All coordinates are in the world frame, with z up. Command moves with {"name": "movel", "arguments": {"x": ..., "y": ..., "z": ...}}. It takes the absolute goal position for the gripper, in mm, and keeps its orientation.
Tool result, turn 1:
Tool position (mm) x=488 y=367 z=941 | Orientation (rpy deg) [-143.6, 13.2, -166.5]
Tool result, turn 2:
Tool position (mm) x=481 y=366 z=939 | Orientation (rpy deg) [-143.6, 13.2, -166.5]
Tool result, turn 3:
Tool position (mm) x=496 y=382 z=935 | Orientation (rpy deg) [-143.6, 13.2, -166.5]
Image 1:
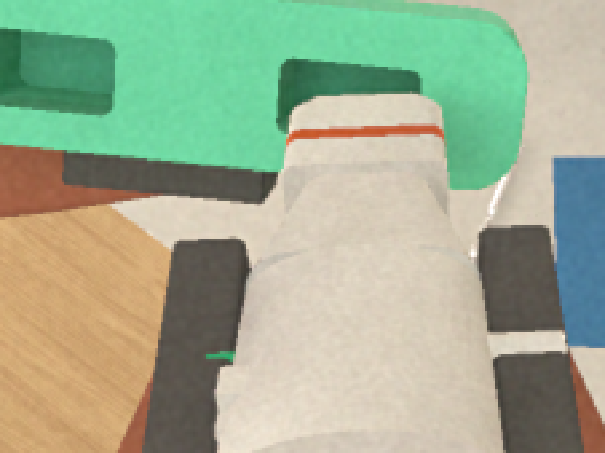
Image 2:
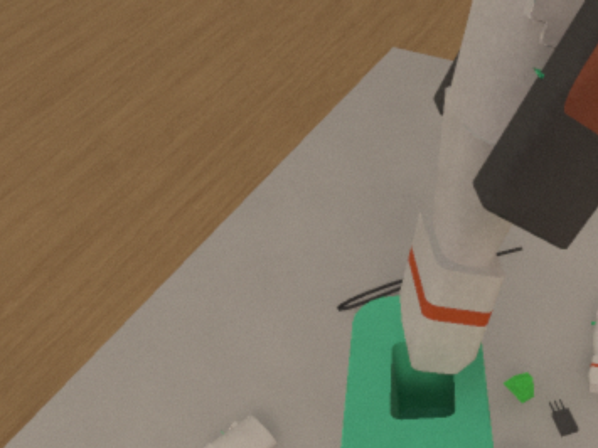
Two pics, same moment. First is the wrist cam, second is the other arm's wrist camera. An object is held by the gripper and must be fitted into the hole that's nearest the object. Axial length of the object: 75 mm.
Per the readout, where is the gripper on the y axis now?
382 mm
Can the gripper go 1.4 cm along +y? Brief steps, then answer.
Now at x=496 y=382 z=935
Move by x=0 y=14 z=0
x: 496 + 0 = 496
y: 382 + 14 = 396
z: 935 + 0 = 935
=> {"name": "movel", "arguments": {"x": 496, "y": 396, "z": 935}}
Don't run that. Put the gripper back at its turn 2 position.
{"name": "movel", "arguments": {"x": 481, "y": 366, "z": 939}}
